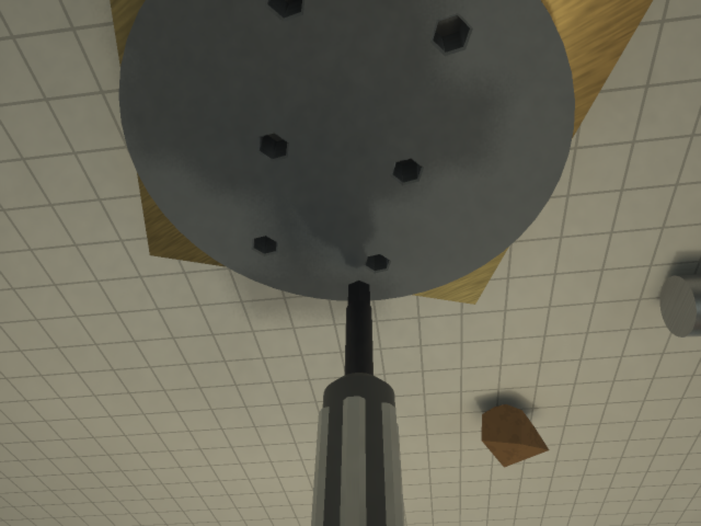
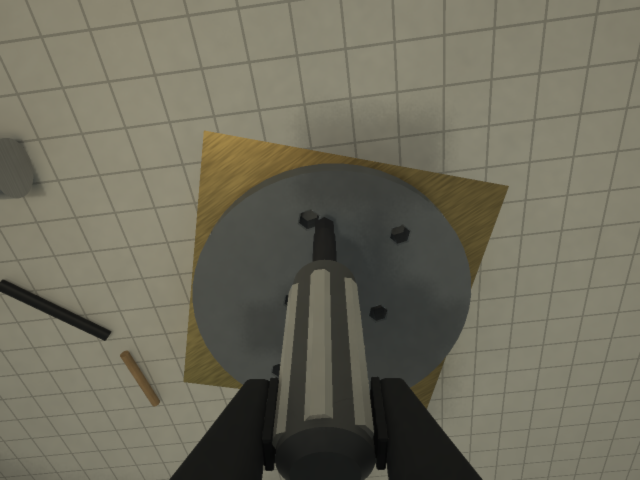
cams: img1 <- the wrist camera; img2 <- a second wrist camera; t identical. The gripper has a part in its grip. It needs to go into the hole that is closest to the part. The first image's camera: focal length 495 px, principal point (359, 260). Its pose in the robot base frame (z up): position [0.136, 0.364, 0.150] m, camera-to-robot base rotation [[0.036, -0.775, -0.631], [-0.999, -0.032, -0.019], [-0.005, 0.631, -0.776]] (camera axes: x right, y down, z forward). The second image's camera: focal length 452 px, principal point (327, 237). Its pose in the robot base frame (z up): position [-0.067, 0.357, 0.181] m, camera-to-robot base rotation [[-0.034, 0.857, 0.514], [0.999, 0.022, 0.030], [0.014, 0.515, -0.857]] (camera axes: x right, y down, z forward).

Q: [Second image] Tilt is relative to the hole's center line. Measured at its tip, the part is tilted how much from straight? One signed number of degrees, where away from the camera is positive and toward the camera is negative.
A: -4.1°
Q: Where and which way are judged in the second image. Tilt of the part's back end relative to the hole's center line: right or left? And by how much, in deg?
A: left, 1.7°
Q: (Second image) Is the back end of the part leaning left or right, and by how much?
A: Left, 1.7°
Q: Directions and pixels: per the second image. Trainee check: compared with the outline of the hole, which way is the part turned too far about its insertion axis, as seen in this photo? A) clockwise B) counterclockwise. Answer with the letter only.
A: B
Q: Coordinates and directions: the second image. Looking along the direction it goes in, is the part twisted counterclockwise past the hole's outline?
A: Yes.
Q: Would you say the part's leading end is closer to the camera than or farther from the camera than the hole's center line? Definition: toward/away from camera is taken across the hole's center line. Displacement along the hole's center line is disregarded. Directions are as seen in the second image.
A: closer
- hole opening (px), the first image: (377, 263)
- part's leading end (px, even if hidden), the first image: (359, 287)
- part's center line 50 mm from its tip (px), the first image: (359, 420)
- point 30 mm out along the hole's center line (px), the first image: (376, 333)
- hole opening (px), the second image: (309, 220)
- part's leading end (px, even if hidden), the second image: (324, 225)
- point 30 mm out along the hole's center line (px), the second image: (308, 251)
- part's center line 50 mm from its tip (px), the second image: (324, 300)
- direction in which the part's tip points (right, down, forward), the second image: [-0.01, -0.47, 0.88]
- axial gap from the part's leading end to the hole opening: 10.1 mm
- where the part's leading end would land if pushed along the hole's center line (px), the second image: (323, 216)
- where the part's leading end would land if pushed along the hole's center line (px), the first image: (359, 266)
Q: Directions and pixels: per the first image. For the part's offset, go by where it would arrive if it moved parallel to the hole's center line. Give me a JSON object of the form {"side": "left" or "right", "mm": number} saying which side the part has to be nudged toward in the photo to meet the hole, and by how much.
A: {"side": "right", "mm": 6.2}
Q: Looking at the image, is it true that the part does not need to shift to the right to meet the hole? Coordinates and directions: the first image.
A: No
